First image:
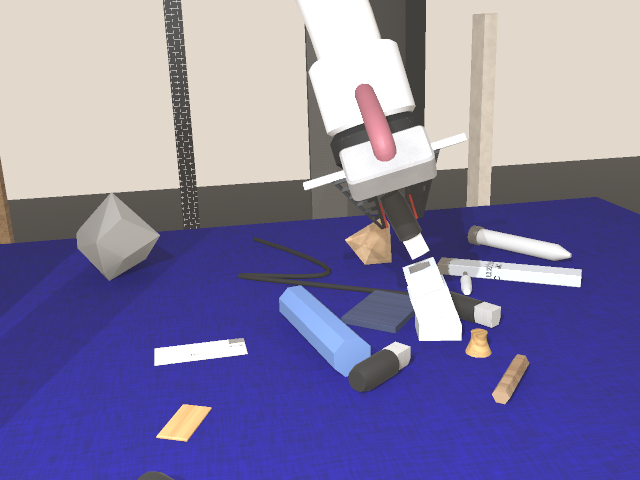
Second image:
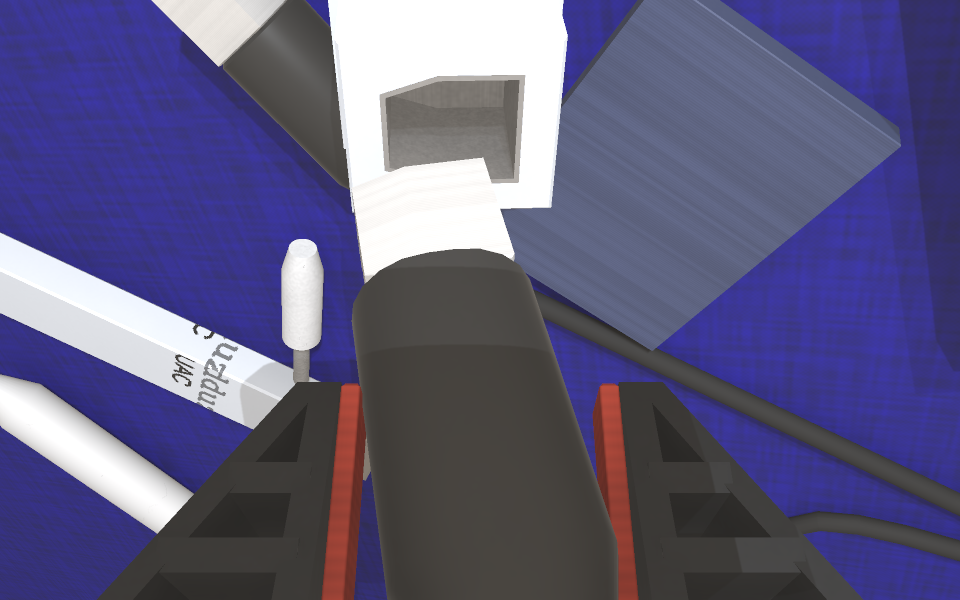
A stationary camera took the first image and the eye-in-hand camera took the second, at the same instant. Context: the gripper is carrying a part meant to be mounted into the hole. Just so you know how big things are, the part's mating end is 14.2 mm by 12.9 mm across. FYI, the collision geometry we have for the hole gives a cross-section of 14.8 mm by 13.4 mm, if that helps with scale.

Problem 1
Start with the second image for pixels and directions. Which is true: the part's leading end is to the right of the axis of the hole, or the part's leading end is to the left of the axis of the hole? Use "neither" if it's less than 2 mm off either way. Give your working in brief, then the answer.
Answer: Tip at (419, 210), hole at (452, 132)
Gap along the axis ≈ 8.6 mm
Pushed straight in, it lands at (418, 164)
Its miss has a component of 34.9 px left
Scale that way ≈ 8.61 px/mm
Offset = 34.9 / 8.61 = 4.1 mm
Answer: Left
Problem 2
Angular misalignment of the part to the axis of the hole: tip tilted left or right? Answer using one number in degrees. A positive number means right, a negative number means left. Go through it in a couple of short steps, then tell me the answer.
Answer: Tip at (419, 210)
30 mm back along its center line: (469, 427)
If it were straight, that would be at (424, 428)
The difference has a component of 45.0 px right
At about 11.45 px/mm, that's 45.0 / 11.45 = 3.9 mm
Its rear end leans asin(3.9 / 30) = 7° that way, so its tip points left
Answer: -7
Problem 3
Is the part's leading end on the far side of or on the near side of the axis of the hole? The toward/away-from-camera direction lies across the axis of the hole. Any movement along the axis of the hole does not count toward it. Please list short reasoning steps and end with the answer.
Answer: The second image: tip at (419, 210), hole at (452, 132)
The first image: tip at (420, 253), hole at (419, 267)
Let g be the gap along the axis, d the offset away from the second image's camera, and s the offset to the right in the second image
s ≈ -4.1 mm
In the second image it looks 8.3 mm out along the axis: 0.56 g + 0.83 d + 0.03 s = 8.3
In the first image it looks 9.6 mm out along the axis: 0.94 g + 0.35 d - 0.01 s = 9.6
Solving: g = 8.5 mm, d = 4.4 mm
Answer: Far side
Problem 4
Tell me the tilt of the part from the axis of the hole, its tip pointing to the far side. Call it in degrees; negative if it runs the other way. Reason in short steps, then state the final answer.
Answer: If it were straight, the part would be seen about 39° from end-on
It's seen about 40° from end-on
Its rear end leans 40 - 39 = 1° to the far side, so its tip points to the near side
Answer: -1
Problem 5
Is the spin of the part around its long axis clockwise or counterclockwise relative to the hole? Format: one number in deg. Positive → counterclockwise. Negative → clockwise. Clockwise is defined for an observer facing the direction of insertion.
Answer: +1
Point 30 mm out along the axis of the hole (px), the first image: (406, 230)
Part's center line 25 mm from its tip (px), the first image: (405, 224)
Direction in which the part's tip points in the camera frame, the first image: [0.48, 0.85, 0.23]
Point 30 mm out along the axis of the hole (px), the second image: (465, 320)
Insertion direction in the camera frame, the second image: [-0.06, -0.70, 0.71]
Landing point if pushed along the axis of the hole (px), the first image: (423, 263)
